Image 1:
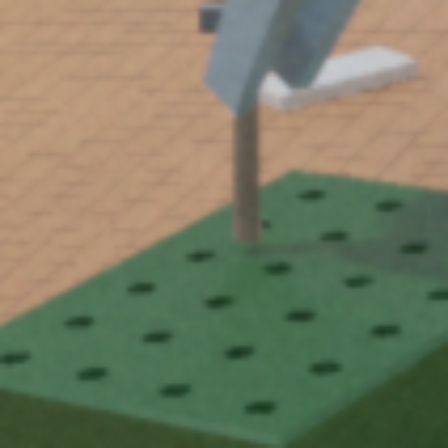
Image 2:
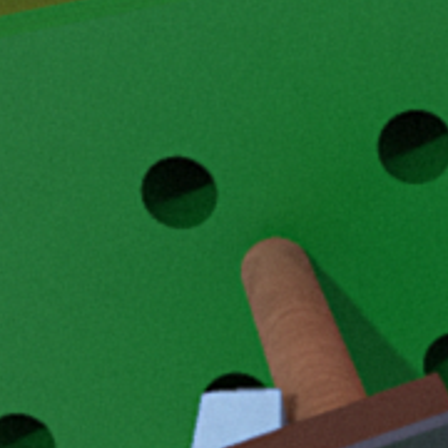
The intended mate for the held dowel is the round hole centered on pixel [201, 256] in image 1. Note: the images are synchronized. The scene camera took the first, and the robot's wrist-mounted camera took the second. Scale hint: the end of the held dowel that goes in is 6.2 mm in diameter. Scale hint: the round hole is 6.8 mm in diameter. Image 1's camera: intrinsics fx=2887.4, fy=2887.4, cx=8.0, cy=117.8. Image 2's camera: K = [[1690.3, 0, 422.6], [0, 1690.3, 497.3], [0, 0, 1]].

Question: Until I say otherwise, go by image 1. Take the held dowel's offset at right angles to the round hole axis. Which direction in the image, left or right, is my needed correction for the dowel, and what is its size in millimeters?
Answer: Left, 10.6 mm
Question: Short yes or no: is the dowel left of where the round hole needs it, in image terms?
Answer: No
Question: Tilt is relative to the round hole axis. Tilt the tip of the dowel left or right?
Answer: Right
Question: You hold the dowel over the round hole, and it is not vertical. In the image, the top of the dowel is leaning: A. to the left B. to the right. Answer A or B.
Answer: B
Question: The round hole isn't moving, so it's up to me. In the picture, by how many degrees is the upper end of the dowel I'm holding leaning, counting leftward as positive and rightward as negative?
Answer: -6°
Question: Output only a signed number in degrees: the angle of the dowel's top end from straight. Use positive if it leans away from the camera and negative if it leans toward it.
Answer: 9
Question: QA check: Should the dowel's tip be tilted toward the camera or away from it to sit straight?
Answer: The tip should be tilted 9° away from the camera.
